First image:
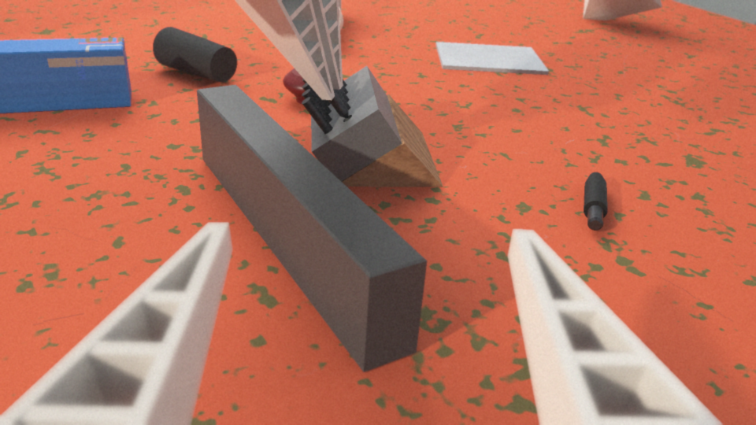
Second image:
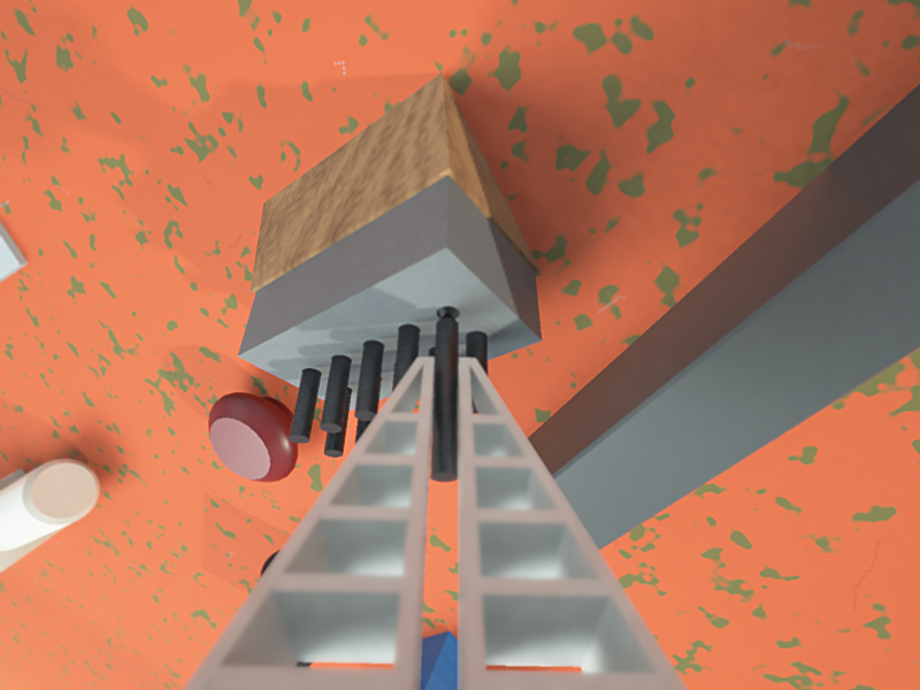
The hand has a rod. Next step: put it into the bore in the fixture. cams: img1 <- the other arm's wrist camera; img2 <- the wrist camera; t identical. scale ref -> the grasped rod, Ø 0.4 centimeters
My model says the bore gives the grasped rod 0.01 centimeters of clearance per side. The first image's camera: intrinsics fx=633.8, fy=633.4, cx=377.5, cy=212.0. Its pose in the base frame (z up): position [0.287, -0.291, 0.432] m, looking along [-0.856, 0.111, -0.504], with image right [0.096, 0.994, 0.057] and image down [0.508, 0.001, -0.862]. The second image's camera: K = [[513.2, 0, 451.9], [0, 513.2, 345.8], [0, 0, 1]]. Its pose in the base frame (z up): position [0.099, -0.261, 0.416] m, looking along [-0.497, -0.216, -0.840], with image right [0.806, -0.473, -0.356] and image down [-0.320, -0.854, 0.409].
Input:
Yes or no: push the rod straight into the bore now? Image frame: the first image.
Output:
Yes. It's lined up and straight, so guide it straight in.
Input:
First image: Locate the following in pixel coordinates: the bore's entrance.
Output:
(347, 118)
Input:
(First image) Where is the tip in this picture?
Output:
(347, 117)
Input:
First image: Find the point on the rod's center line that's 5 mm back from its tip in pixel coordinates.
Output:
(340, 107)
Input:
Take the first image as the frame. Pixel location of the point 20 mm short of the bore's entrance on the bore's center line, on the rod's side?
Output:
(318, 77)
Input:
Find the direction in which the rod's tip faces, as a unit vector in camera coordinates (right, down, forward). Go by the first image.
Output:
[0.53, 0.70, 0.48]
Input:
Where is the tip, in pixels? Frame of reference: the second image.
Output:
(447, 313)
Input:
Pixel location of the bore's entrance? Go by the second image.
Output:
(448, 313)
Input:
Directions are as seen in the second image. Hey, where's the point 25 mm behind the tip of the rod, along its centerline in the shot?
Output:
(444, 446)
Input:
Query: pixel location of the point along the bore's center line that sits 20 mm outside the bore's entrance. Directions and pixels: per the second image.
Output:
(445, 415)
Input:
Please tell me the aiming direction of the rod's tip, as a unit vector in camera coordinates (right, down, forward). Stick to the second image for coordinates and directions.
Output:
[0.01, -0.83, 0.56]
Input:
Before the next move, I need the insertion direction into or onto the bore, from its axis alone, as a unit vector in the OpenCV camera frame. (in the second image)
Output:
[0.01, -0.83, 0.56]
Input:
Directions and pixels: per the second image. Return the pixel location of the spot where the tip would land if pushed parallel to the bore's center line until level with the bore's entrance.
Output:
(447, 313)
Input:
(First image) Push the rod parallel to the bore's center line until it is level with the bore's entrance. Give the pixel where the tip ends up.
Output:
(347, 118)
